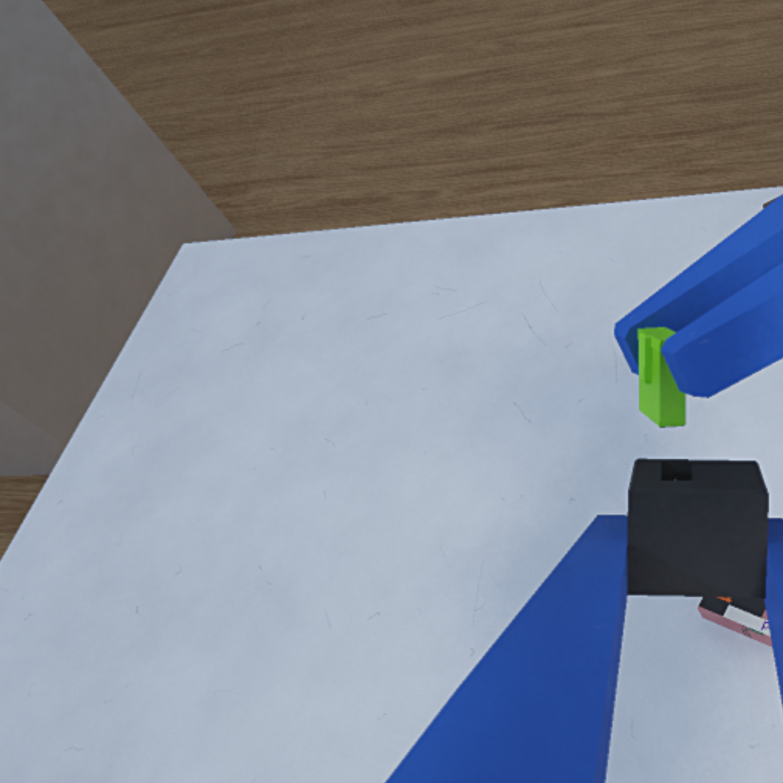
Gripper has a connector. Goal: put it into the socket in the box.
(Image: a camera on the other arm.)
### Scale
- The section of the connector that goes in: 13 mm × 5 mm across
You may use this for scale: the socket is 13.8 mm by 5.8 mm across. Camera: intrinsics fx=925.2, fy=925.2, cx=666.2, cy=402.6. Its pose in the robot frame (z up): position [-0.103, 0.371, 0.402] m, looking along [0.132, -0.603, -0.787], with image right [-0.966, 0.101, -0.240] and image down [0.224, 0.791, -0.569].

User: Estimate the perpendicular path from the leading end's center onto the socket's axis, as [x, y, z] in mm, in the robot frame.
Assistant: [-2.8, 0.2, -0.8]
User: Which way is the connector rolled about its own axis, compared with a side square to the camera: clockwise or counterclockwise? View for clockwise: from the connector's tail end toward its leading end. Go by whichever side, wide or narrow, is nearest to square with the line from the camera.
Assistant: counterclockwise
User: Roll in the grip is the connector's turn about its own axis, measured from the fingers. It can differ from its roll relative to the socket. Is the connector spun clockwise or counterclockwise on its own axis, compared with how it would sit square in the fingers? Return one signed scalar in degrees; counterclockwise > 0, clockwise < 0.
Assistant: -11
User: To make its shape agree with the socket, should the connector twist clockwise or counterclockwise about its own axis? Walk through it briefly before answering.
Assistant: Across its leading end, its midline runs from (648, 419) to (674, 417)
Matched to the socket, that would run from (648, 418) to (675, 419)
So it's rolled about 19° counterclockwise
So: clockwise
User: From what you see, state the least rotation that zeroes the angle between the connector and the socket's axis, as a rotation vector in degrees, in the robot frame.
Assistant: [3, -1, 1]
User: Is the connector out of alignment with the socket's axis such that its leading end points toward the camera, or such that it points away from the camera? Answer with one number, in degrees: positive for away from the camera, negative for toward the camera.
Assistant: 3
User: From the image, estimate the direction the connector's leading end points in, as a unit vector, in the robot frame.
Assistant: [0.26, 0.63, -0.73]
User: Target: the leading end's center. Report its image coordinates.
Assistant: (661, 418)
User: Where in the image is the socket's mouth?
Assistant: (676, 471)
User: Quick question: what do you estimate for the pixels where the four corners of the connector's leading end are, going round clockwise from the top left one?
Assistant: (638, 411), (663, 409), (685, 426), (659, 428)
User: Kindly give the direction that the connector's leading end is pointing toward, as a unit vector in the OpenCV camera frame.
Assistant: [-0.01, 0.97, 0.23]
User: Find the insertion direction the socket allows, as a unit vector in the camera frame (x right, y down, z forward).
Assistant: [-0.02, 0.98, 0.17]
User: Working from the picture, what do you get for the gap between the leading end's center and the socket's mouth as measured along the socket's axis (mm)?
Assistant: 10.0 mm
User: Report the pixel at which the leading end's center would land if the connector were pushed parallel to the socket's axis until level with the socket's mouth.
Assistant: (660, 471)
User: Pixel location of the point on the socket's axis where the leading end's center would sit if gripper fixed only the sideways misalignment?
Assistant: (677, 418)
